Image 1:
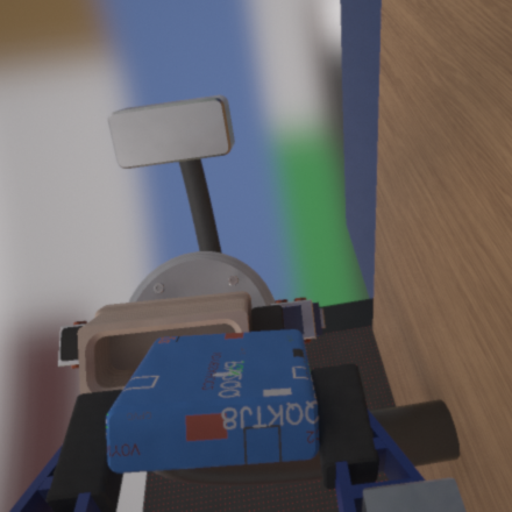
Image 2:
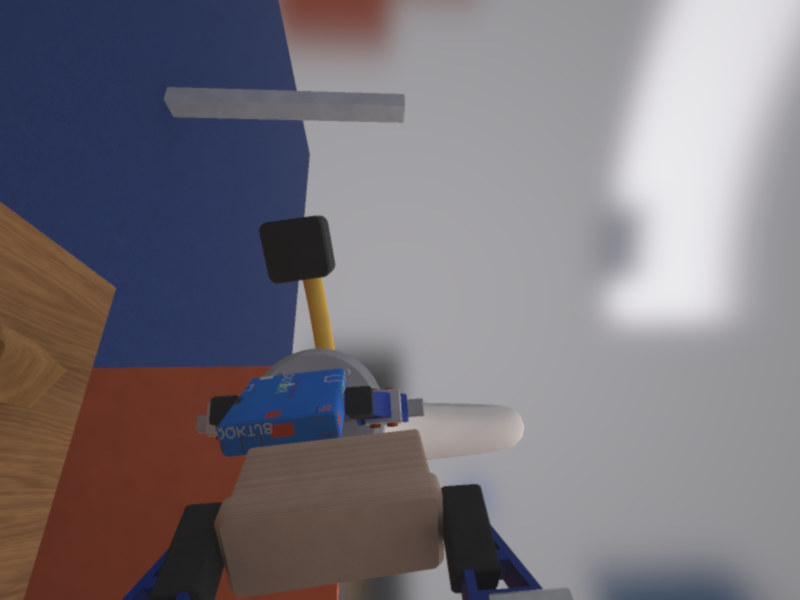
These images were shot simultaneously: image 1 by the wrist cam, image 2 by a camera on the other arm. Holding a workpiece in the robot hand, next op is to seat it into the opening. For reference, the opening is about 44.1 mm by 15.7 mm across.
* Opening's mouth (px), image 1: x=165, y=357
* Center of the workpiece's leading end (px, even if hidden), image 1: x=229, y=355
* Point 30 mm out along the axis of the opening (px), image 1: x=144, y=396
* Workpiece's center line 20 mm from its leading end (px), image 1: x=222, y=389
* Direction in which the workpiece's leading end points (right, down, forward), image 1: [-0.05, 0.01, 1.00]
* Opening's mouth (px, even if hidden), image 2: x=338, y=470
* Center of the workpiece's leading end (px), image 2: x=279, y=435
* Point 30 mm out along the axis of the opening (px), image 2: x=341, y=415
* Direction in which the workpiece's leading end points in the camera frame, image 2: [0.06, 0.22, -0.97]
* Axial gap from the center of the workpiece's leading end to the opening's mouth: 1.70 cm
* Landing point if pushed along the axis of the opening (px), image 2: x=269, y=469
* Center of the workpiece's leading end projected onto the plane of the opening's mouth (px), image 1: x=231, y=338

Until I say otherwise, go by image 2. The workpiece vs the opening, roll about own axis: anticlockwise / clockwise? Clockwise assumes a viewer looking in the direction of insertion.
Clockwise

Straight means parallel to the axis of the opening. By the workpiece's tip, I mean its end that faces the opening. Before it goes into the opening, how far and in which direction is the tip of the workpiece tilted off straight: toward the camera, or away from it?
4° toward the camera

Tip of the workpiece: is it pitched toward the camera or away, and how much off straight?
Toward, 4°

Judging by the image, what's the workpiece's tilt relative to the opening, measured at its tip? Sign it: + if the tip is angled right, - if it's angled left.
-4°

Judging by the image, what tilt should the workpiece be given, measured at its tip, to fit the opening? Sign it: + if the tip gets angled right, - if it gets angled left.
4°

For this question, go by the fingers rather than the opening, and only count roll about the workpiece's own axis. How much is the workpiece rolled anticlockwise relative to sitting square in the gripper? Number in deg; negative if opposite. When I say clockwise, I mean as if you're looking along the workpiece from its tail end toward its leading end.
-3

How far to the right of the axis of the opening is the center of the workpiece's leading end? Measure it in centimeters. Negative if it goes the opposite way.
-2.09

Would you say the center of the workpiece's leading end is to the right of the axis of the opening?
No

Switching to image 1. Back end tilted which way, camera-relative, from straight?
Away from the camera.

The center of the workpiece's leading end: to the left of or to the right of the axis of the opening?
Right

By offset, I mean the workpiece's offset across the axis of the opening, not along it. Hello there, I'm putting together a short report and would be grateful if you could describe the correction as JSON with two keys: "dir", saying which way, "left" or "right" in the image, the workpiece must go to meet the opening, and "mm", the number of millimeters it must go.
{"dir": "left", "mm": 17.6}
